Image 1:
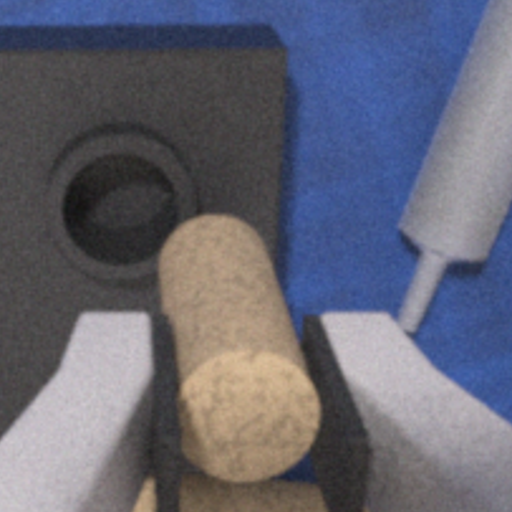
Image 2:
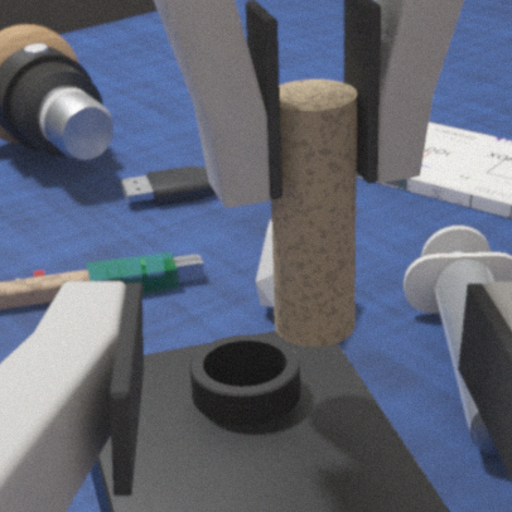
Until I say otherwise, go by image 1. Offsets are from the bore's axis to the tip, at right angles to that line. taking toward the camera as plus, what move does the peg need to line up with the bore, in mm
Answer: +7.6 mm
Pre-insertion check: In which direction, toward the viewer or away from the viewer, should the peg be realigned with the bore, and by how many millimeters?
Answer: Toward the viewer, 7.6 mm
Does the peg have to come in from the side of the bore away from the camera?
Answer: Yes
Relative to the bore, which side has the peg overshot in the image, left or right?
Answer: Right
